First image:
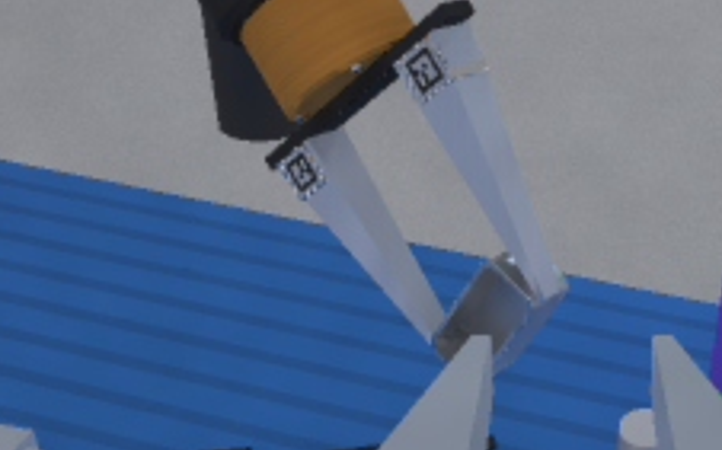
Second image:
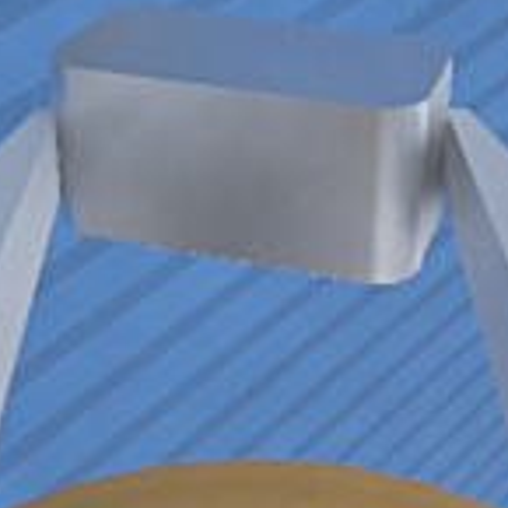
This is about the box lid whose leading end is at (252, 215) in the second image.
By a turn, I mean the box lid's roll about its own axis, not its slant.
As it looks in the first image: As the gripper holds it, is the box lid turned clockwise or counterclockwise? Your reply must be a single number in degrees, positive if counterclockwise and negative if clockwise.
19
